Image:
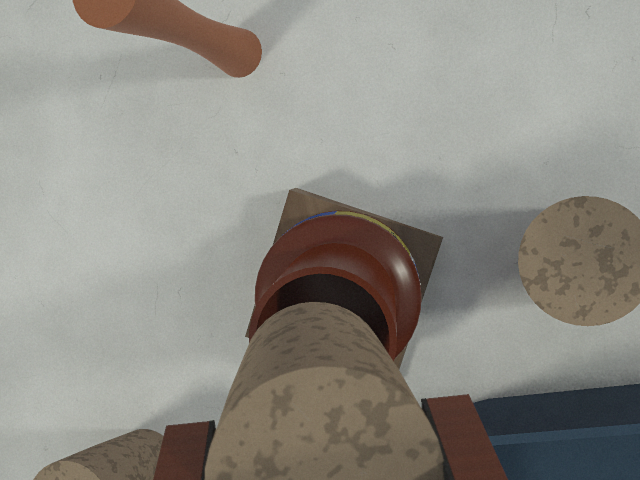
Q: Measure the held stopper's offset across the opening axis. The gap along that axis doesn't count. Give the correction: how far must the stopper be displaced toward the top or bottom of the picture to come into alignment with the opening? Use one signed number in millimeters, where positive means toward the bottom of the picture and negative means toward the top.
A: +1.0 mm
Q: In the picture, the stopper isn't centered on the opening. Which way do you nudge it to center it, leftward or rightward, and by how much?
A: Leftward, 1.0 mm
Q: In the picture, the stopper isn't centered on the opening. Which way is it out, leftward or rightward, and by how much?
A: Rightward, 1.0 mm
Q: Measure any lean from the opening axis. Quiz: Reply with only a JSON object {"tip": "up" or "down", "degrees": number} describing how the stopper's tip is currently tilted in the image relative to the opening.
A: {"tip": "up", "degrees": 2}
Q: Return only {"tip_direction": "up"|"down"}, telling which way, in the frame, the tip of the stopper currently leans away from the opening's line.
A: {"tip_direction": "up"}
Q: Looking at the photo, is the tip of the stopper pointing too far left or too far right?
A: It's pointing too far left.
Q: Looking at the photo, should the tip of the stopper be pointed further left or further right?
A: It should be pointed further right.
